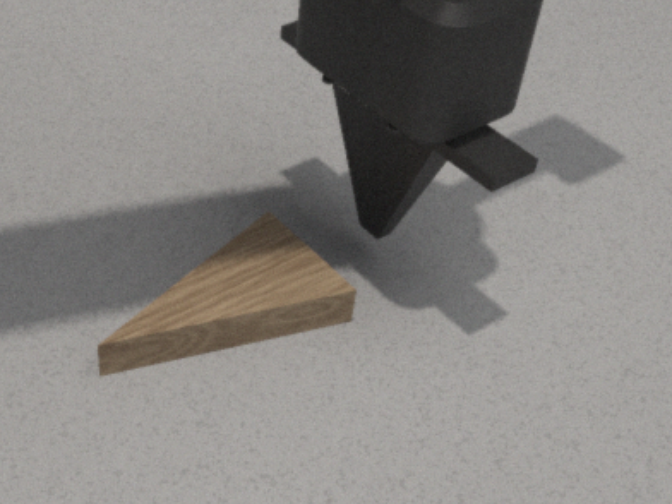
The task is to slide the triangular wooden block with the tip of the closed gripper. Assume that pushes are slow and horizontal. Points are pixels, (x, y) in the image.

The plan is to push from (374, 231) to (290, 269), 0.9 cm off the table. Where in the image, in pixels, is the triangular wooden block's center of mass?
(243, 294)

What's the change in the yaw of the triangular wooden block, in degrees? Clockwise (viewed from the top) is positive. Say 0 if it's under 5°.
0
